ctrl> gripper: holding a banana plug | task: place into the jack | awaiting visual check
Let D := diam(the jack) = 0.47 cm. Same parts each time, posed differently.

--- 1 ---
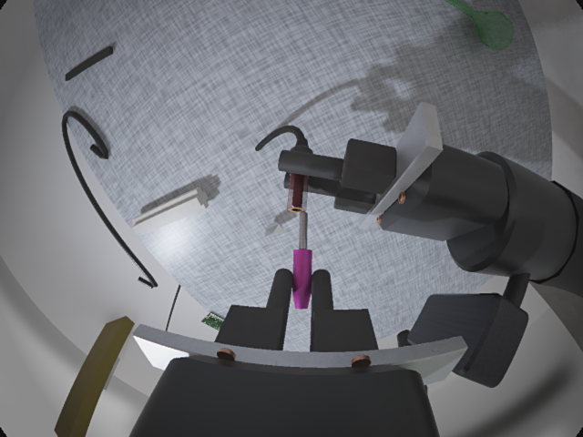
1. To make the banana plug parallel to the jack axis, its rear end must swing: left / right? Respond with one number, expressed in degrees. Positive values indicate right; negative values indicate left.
-3
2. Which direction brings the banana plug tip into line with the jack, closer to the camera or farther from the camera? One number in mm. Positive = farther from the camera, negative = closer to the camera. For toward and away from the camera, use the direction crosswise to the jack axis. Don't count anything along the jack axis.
-2.0
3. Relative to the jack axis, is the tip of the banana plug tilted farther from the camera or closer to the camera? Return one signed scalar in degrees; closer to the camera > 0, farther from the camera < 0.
0
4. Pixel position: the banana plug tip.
[303, 212]
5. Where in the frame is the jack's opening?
[296, 209]

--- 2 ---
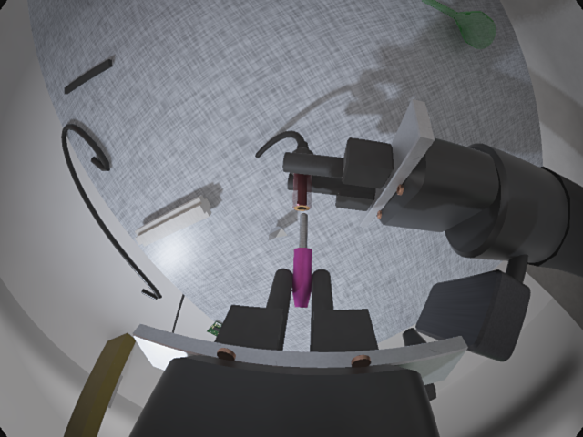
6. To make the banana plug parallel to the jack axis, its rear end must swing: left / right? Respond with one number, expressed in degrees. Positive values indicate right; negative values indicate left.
0
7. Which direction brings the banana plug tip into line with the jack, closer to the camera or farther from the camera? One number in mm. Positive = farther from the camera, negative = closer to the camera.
-1.3
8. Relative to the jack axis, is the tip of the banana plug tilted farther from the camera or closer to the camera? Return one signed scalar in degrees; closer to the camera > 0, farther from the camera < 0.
-5
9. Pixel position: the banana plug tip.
[304, 214]
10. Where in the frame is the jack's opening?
[301, 208]

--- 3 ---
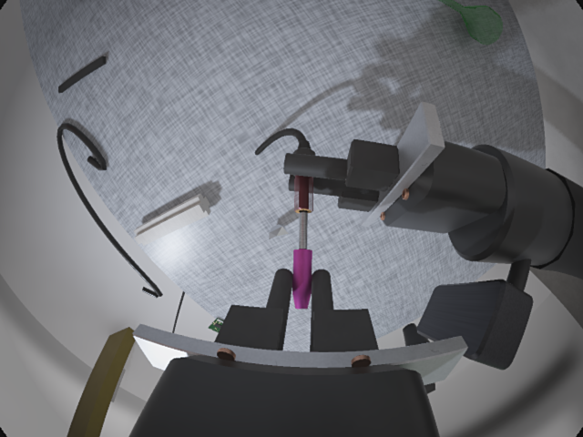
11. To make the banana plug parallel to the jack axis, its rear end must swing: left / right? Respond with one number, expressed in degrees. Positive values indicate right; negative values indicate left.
0
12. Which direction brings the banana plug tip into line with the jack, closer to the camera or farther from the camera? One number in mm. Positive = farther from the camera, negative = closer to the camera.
0.0
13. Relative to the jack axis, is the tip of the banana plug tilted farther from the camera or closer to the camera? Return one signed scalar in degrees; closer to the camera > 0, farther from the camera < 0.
0
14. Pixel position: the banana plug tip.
[303, 212]
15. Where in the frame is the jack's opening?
[303, 211]

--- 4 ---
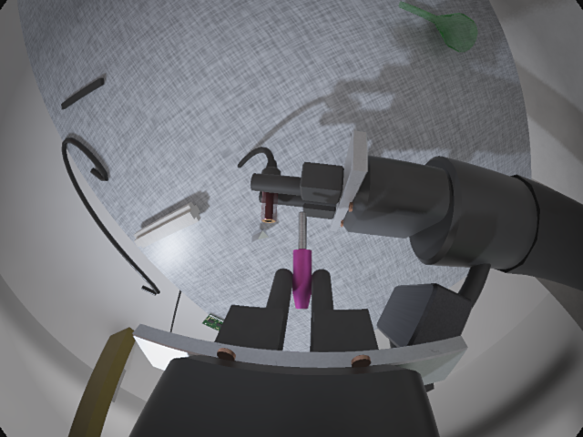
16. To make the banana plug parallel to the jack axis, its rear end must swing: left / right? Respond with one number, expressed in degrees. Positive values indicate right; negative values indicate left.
-1
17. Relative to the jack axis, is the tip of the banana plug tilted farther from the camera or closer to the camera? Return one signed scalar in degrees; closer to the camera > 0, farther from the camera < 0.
0
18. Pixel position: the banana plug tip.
[302, 212]
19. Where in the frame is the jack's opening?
[268, 221]

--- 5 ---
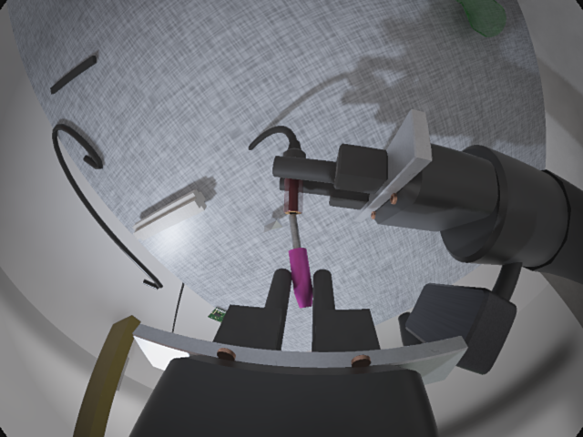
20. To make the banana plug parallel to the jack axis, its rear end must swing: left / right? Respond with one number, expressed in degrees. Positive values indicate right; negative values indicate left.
-9
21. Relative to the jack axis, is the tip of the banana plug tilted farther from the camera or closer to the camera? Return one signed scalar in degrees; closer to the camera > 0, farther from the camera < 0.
-11
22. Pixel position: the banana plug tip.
[292, 214]
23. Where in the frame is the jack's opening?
[293, 213]

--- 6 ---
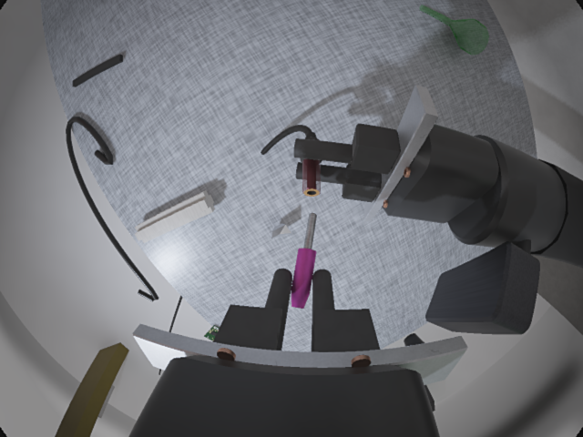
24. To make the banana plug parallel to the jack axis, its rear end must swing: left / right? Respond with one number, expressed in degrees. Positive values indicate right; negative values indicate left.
8
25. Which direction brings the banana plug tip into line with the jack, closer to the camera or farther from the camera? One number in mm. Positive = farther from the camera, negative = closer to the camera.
-1.7
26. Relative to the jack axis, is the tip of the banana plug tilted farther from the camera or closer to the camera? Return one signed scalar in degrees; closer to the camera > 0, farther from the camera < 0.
2
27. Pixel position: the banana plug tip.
[313, 213]
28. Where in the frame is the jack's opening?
[311, 192]

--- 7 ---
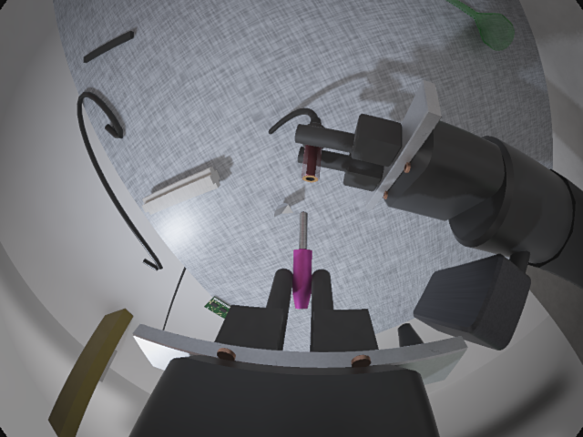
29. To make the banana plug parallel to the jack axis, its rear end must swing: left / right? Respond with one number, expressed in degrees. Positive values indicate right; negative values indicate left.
-5
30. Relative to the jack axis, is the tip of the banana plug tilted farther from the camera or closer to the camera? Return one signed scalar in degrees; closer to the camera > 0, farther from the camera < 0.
0
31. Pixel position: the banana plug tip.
[303, 212]
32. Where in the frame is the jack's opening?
[310, 178]

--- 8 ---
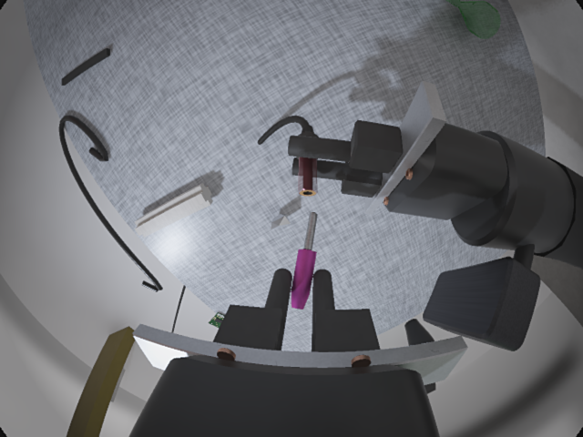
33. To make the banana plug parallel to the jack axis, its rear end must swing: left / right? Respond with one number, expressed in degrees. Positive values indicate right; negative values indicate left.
8
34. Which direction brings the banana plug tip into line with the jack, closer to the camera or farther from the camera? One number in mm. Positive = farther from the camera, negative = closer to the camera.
-2.4
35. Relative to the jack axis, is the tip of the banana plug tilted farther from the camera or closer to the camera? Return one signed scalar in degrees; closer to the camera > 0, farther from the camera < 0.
1
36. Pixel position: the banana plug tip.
[313, 212]
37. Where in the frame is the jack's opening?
[307, 193]
